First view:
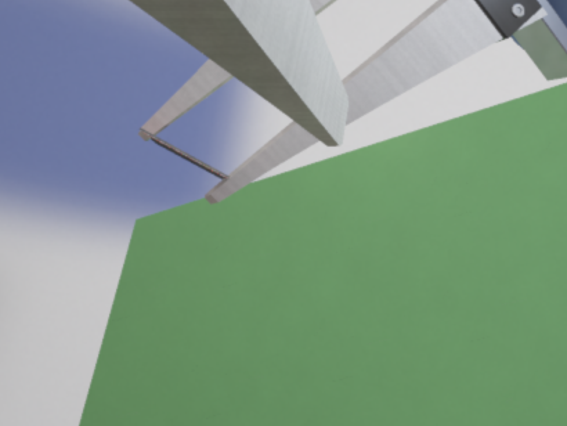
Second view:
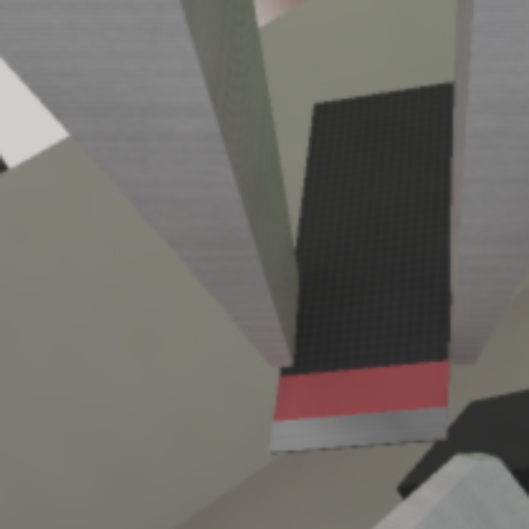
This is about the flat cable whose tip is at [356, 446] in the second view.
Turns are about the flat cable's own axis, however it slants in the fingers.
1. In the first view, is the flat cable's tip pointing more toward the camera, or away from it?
Toward
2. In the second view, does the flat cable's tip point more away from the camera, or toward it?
Toward
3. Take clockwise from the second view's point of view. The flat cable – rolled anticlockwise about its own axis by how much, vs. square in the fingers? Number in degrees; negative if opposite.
15
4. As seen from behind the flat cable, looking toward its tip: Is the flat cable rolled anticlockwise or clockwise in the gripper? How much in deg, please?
15° clockwise
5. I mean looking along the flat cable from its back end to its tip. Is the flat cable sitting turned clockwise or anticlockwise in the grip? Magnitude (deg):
15° clockwise
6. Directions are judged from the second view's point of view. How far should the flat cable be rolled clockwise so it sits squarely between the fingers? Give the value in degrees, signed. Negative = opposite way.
15
